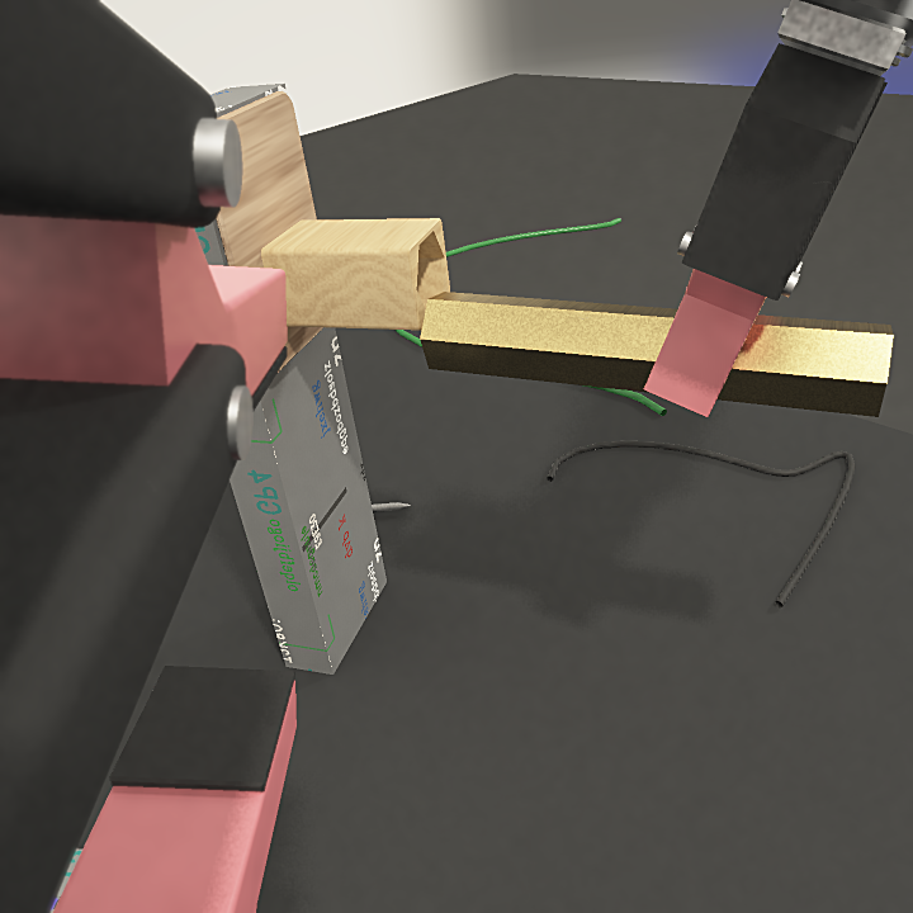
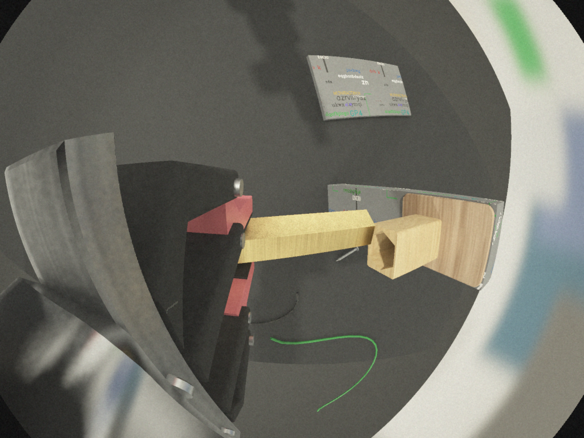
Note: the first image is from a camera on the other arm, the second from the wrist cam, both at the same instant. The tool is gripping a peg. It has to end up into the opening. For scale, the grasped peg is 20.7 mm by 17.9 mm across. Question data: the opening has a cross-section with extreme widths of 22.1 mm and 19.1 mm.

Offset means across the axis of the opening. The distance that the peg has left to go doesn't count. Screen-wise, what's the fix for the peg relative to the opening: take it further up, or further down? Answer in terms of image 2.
Take it further down on the screen.
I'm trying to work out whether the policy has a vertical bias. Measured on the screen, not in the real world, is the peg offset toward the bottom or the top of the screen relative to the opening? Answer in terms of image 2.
Top
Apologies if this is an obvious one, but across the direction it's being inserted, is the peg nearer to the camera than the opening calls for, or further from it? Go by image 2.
further
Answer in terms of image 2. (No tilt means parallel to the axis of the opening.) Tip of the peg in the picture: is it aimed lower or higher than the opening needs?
lower
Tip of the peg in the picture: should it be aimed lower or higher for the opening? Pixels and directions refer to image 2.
higher
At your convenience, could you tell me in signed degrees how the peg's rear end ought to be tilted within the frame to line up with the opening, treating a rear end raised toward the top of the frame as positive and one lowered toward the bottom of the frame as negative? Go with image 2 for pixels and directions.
-4°
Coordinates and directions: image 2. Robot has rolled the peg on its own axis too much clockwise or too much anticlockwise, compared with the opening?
clockwise
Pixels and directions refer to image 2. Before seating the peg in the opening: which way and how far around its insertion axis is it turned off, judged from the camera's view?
clockwise 13°
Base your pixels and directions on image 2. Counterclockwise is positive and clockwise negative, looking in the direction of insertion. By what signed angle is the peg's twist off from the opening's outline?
-13°
